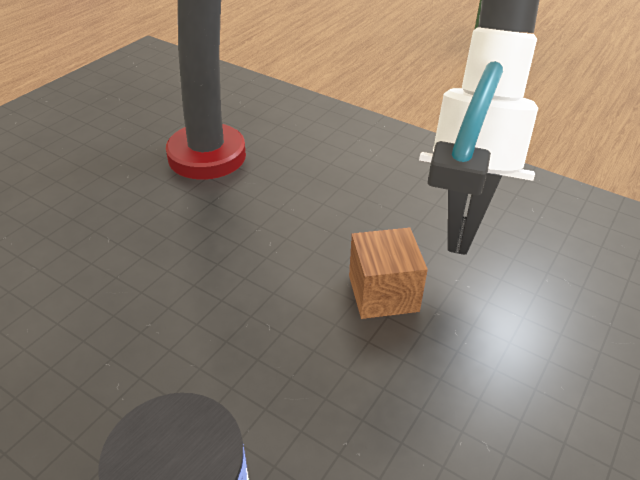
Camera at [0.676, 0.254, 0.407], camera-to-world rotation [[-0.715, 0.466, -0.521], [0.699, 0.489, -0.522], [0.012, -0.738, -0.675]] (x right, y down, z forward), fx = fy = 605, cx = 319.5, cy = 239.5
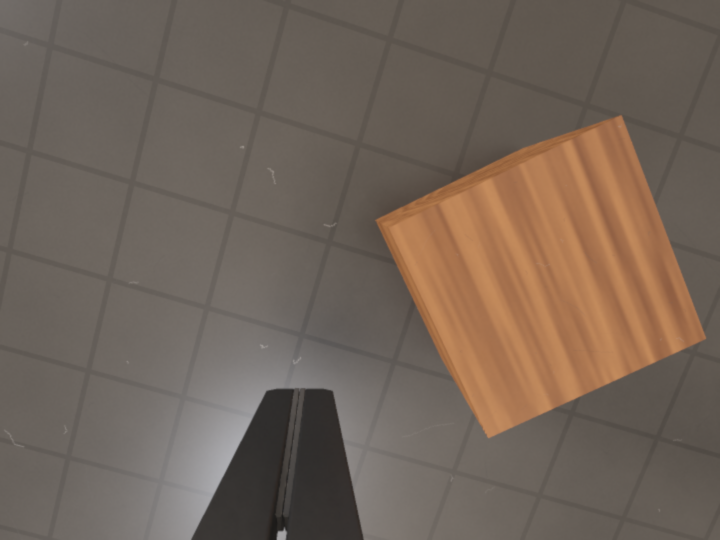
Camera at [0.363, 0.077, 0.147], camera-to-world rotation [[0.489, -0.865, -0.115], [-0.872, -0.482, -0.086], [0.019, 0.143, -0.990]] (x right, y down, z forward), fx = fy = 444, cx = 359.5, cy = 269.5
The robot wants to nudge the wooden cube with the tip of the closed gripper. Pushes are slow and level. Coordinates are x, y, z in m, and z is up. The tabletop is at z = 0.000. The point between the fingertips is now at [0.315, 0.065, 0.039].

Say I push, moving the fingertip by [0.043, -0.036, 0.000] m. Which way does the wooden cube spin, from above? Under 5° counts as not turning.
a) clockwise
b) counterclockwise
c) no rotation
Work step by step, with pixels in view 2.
The push goes from [300, 394] to [507, 316].
In view 2, it goes mostly right.
The center of mass is at [508, 267]. Projected to the push's height, it's at [525, 274].
The push's line passes below the center of mass.
Pushing right, below the center of mass, turns it counterclockwise.
Answer: b
